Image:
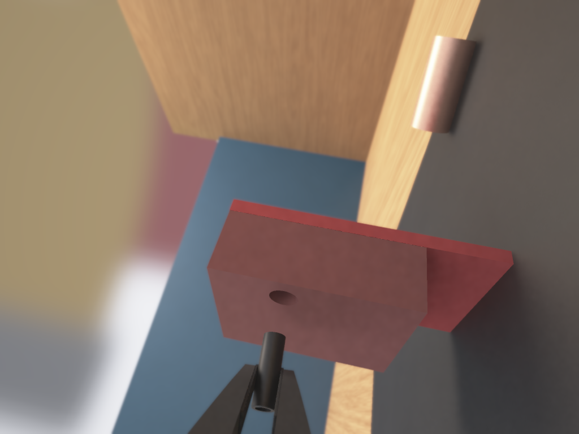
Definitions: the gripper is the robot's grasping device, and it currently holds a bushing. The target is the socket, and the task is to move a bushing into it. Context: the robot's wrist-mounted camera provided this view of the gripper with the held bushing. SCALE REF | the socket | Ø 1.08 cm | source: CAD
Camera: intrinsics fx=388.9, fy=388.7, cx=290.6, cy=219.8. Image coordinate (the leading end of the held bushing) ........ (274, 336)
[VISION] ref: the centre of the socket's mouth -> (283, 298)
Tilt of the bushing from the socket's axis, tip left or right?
Left

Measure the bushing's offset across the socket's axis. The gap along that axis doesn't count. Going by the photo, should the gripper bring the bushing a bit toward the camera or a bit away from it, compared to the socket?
A bit toward the camera, 12 mm.

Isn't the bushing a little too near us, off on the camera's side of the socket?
No

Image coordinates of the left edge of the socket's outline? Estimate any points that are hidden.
(269, 294)

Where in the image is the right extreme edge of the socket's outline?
(297, 301)

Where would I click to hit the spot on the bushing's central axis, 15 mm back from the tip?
(268, 377)

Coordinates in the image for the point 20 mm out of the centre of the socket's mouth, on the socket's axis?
(270, 351)

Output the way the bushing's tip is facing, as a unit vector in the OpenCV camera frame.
[0.13, -0.78, 0.61]

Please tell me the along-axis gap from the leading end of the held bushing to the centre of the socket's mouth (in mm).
10

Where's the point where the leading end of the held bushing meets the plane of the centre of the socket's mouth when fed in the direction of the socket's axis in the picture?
(280, 311)

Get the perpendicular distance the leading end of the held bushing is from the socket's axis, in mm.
12
